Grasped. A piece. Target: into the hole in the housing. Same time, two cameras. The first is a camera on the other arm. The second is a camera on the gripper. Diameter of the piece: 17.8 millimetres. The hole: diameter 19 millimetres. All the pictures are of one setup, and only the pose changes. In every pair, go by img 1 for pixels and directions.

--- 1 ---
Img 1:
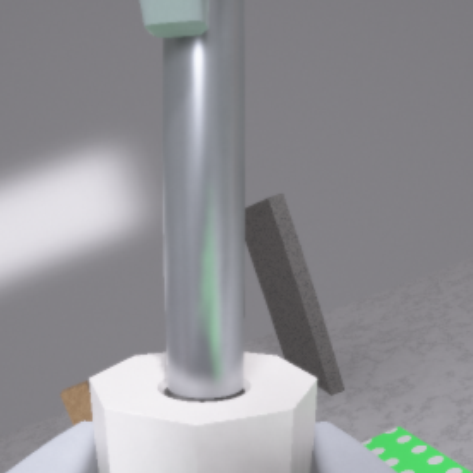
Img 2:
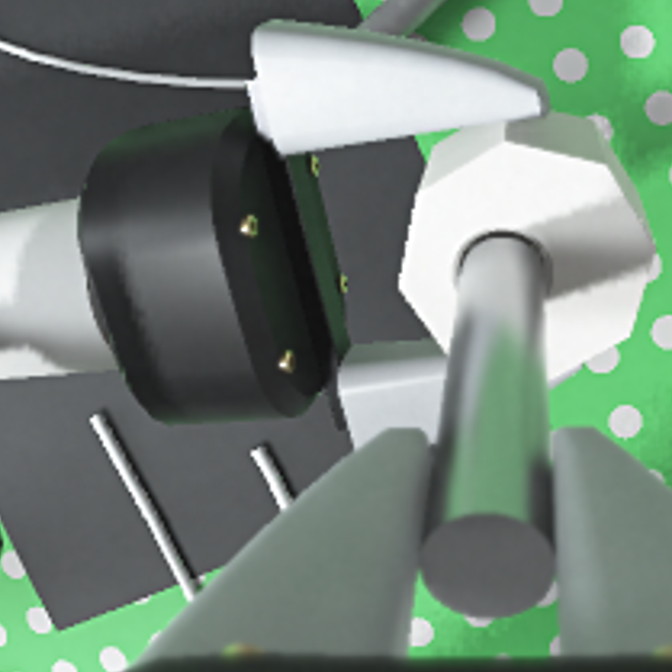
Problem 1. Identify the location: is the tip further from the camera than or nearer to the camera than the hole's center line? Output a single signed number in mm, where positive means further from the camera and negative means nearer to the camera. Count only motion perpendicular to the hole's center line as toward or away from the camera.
-0.1
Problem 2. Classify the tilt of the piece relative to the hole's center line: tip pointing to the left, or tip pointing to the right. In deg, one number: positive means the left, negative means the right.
-0.1
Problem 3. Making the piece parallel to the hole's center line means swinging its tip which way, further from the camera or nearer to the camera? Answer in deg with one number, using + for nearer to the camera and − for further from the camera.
0.0
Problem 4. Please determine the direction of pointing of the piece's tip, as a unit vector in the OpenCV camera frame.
[0.00, 0.96, 0.28]

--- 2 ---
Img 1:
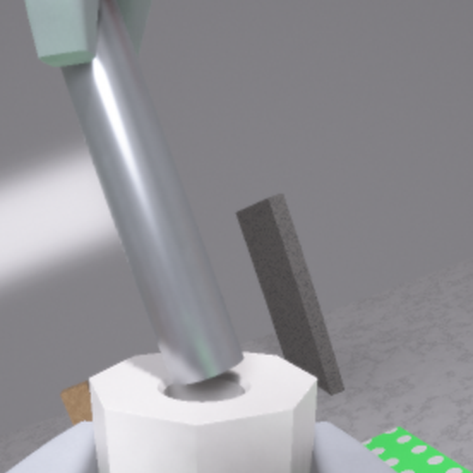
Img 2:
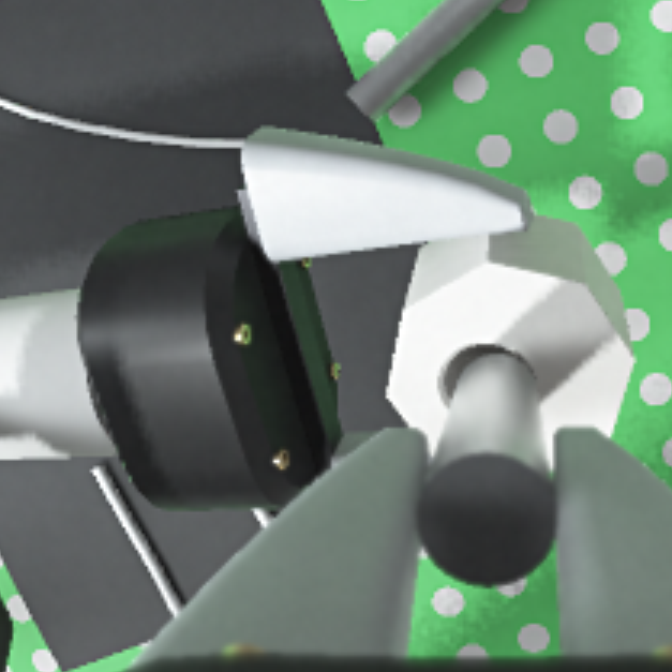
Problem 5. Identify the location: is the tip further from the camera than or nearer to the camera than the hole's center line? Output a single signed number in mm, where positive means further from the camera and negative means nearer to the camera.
2.2
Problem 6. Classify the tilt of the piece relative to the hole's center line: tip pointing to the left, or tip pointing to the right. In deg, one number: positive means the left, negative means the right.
-19.0
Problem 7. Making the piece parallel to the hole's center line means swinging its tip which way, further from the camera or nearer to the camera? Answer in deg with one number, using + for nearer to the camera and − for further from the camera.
-5.1
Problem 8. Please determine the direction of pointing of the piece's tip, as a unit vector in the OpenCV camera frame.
[0.33, 0.92, 0.20]

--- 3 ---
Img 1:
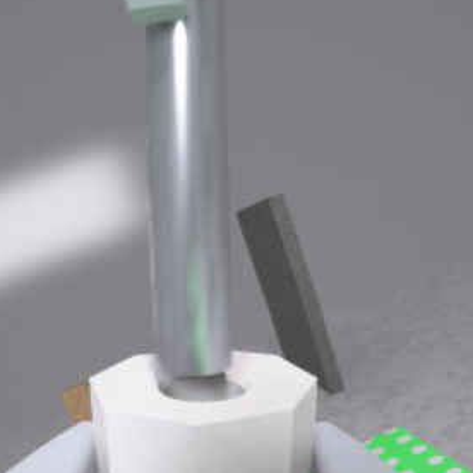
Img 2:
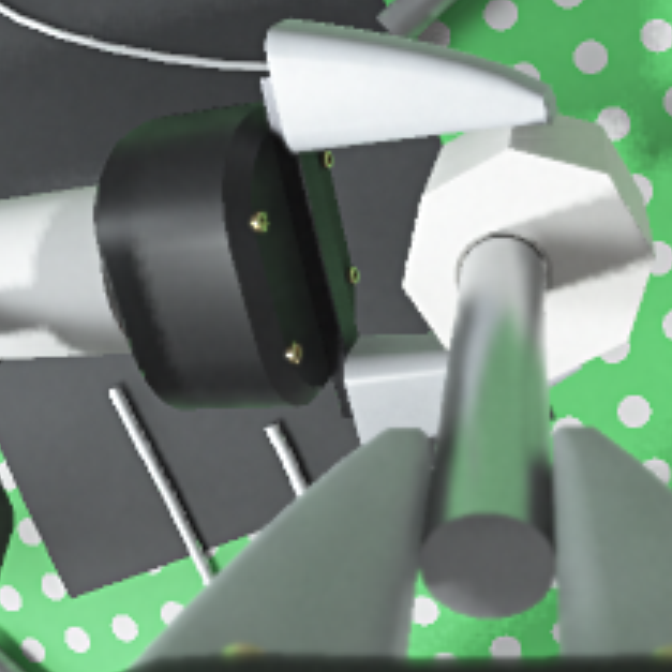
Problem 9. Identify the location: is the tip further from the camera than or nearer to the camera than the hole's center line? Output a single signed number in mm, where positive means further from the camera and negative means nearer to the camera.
0.4
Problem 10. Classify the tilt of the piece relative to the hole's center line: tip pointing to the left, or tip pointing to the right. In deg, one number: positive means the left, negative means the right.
-1.2
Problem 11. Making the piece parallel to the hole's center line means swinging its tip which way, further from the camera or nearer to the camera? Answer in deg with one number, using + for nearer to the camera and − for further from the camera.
-2.5
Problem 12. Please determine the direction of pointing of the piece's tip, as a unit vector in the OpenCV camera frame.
[0.02, 0.97, 0.24]

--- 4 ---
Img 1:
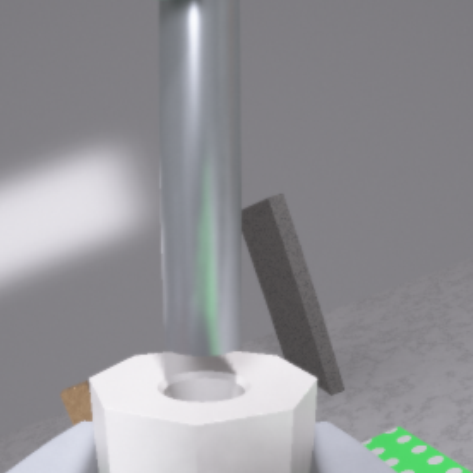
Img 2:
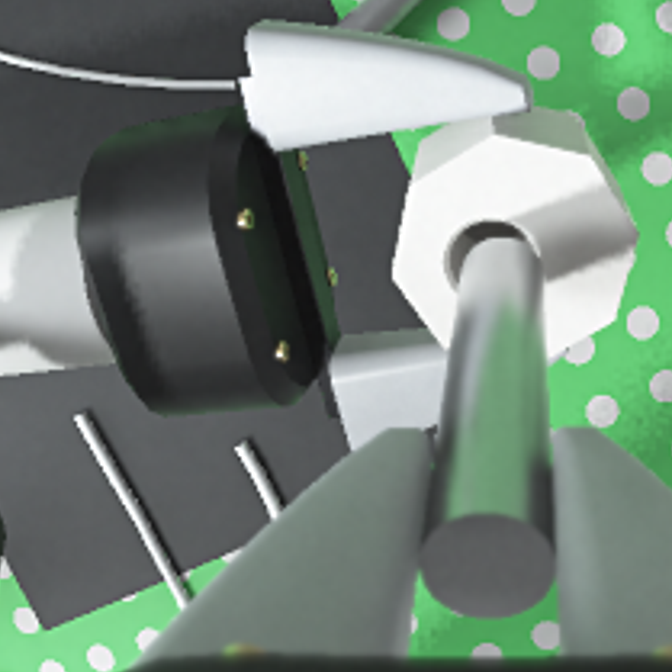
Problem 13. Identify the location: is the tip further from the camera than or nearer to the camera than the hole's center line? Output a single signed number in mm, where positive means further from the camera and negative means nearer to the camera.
2.3
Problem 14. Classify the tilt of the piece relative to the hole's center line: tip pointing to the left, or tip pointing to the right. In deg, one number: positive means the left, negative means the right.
-0.5
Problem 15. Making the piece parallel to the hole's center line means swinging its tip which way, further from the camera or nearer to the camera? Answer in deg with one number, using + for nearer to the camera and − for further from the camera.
2.2
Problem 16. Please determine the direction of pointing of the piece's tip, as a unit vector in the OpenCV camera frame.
[0.01, 0.95, 0.32]

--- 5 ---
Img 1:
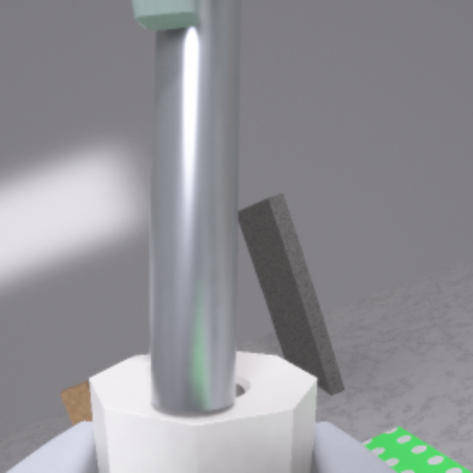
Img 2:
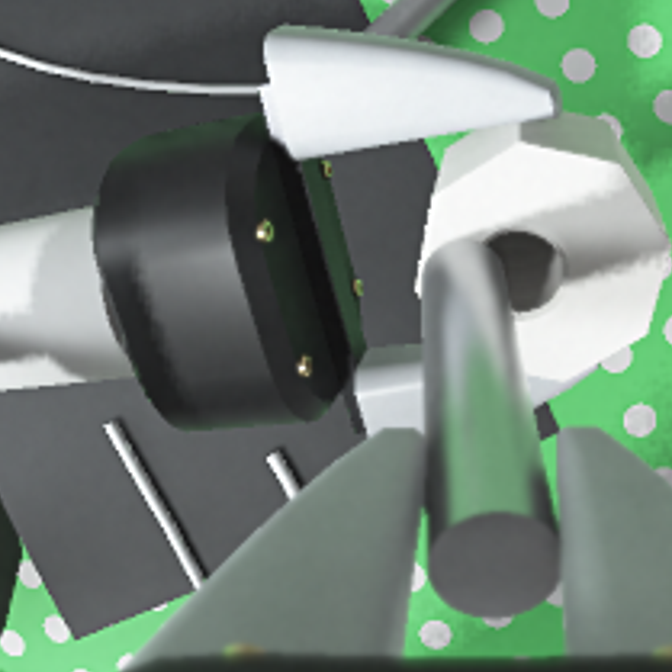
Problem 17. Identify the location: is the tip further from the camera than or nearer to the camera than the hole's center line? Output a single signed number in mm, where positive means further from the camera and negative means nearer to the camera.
-11.6
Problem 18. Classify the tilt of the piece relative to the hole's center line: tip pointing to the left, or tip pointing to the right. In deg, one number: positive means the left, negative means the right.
1.1
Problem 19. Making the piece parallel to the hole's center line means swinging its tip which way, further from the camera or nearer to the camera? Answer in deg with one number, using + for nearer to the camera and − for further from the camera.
-5.5
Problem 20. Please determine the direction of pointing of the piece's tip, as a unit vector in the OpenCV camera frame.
[-0.01, 0.98, 0.19]
